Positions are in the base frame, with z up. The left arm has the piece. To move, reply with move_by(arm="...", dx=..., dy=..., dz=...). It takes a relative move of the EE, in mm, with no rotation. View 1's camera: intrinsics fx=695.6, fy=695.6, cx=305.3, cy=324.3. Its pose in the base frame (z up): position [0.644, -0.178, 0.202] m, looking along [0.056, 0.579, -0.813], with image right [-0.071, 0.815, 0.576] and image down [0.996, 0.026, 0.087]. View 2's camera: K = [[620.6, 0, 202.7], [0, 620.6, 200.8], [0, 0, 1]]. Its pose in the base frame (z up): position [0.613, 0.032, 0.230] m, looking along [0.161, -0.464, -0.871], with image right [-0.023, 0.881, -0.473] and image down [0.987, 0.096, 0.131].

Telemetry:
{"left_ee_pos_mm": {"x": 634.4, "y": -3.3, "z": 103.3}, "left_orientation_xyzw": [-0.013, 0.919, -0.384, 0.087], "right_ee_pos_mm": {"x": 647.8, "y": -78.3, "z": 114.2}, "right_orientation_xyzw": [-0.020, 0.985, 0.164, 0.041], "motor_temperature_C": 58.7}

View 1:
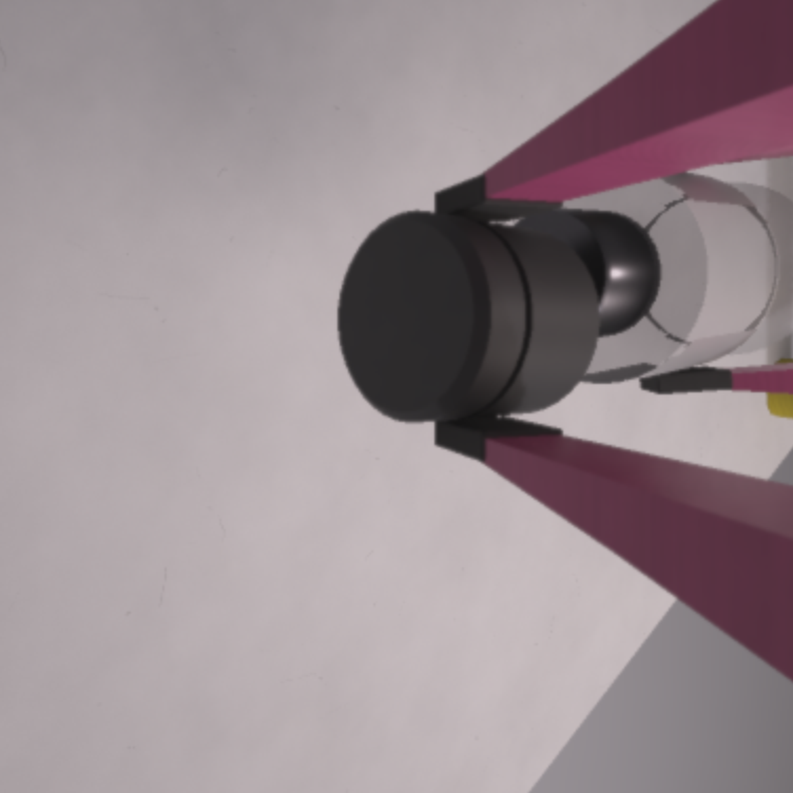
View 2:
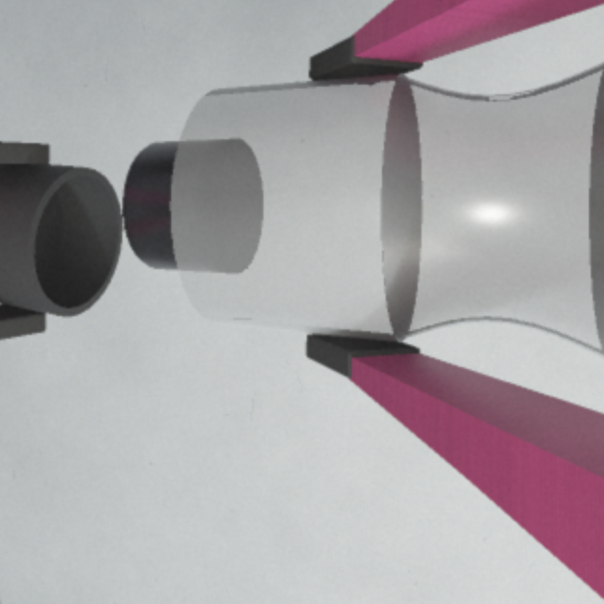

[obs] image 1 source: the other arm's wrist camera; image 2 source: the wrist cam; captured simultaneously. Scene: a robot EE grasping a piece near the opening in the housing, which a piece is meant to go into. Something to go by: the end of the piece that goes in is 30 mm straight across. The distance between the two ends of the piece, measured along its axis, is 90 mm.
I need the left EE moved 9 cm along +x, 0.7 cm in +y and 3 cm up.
move_by(arm="left", dx=90.0, dy=7.0, dz=30.0)
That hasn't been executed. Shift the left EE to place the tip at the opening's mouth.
move_by(arm="left", dx=9.9, dy=-17.6, dz=6.5)
